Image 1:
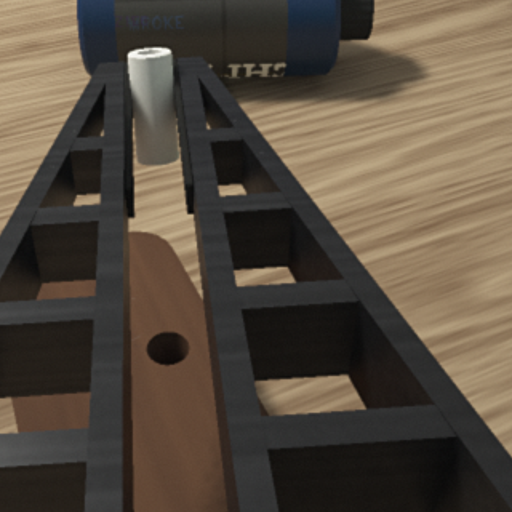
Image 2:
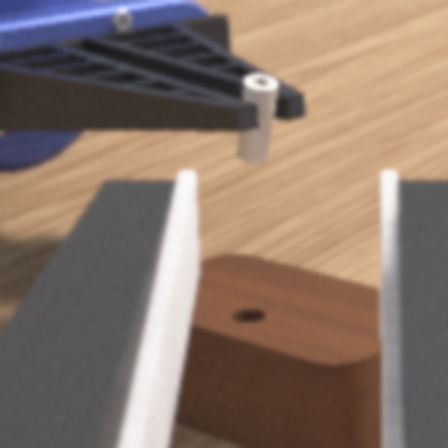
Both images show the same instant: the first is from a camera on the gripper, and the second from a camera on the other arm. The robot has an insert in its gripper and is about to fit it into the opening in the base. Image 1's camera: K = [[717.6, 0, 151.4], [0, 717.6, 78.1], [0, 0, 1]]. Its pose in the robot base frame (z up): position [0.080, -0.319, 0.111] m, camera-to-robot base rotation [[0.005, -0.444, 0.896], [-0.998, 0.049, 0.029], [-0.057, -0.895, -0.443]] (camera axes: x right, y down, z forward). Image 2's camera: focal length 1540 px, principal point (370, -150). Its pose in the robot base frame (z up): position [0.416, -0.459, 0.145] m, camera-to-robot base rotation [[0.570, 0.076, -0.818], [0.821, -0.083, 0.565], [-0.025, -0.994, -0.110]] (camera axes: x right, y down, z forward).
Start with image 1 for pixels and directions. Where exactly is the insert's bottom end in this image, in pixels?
(158, 158)
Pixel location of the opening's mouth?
(167, 348)
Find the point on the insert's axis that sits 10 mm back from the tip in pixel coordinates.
(152, 91)
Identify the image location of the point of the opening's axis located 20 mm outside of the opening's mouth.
(161, 248)
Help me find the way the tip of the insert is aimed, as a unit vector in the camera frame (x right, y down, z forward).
[0.08, 0.97, 0.22]
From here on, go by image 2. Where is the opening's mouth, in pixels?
(248, 315)
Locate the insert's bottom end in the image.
(252, 155)
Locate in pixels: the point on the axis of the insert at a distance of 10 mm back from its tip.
(258, 108)
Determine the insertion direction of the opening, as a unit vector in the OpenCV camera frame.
[0.02, 0.99, 0.11]
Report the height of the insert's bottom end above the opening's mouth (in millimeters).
33.2
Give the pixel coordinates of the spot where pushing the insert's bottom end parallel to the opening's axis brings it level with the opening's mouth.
(257, 322)
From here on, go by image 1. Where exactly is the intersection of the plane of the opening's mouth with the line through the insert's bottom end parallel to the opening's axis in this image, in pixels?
(168, 329)
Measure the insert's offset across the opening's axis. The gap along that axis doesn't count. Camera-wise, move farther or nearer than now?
Nearer
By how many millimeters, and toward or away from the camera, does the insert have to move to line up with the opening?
3.8 mm toward the camera.
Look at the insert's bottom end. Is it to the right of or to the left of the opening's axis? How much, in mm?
0.3 mm right
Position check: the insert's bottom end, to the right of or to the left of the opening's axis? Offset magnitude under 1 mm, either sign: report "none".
none
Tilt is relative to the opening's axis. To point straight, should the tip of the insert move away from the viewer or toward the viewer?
away
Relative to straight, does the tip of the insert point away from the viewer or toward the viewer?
toward
